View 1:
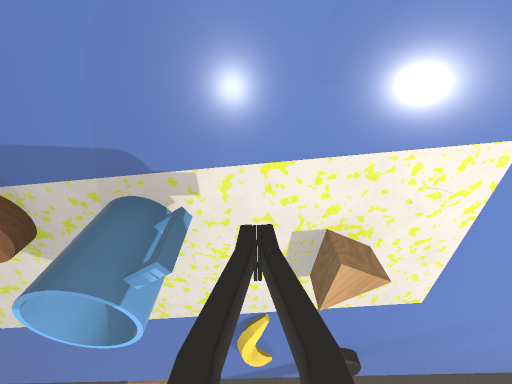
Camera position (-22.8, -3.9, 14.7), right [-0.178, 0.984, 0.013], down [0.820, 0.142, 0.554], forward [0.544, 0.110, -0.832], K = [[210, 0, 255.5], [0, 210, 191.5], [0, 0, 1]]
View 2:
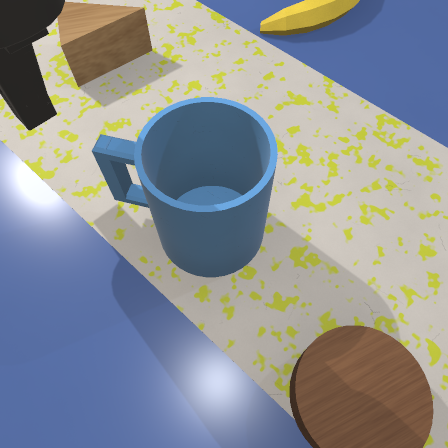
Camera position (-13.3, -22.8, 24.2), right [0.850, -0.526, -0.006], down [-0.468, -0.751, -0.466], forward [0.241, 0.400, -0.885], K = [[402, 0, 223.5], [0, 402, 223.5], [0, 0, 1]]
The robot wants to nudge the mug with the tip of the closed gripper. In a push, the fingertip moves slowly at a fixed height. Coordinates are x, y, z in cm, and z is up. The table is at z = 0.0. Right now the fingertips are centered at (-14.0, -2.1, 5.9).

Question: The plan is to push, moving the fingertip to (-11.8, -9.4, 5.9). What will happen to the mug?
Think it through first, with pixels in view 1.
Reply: The push goes from (256, 236) to (133, 248).
In view 1, it goes mostly left.
The center of mass is at (128, 255). Projected to the push's height, it's at (112, 282).
The push's line passes above the center of mass.
Pushing left, above the center of mass, turns it counterclockwise.
Answer: It slides, and turns counterclockwise by about 15° (seen from above).

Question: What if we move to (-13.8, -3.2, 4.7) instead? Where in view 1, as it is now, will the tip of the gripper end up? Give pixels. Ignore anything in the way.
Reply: (239, 223)

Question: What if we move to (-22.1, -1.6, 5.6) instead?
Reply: (306, 87)

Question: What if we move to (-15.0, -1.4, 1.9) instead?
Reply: (268, 187)

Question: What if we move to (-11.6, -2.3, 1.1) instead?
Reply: (248, 214)

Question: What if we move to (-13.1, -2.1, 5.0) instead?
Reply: (254, 236)

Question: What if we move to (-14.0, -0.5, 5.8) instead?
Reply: (283, 239)

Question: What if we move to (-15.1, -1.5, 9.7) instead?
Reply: (278, 286)

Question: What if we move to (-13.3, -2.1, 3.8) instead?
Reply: (254, 222)
